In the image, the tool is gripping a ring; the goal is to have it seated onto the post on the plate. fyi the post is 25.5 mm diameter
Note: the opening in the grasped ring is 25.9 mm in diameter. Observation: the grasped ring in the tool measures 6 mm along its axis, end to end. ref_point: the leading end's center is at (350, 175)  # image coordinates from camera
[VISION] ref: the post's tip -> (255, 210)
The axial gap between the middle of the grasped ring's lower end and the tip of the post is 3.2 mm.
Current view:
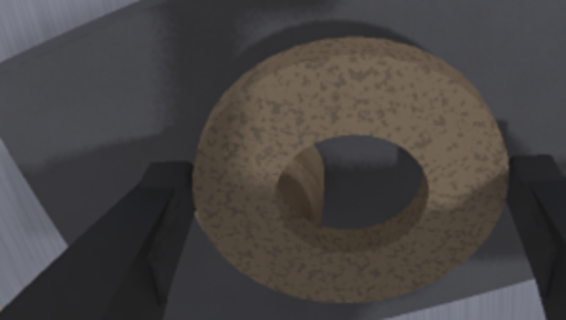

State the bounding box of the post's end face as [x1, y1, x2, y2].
[199, 162, 311, 254]
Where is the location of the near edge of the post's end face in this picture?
(258, 162)
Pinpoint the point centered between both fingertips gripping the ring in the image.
(351, 180)
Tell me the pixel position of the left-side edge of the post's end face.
(199, 204)
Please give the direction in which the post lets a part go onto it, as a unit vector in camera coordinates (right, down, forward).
[0.01, -0.48, 0.88]
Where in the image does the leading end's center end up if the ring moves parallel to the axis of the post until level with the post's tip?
(350, 166)
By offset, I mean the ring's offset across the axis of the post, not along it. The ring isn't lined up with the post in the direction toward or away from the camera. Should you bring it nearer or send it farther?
Farther
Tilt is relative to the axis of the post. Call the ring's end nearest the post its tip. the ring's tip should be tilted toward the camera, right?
no
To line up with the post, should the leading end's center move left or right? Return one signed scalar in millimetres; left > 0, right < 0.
+16.6
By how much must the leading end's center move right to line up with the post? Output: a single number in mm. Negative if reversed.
-16.6
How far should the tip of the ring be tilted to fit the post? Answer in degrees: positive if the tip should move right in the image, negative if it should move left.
+3°
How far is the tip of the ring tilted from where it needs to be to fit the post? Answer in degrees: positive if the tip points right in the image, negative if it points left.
-3°
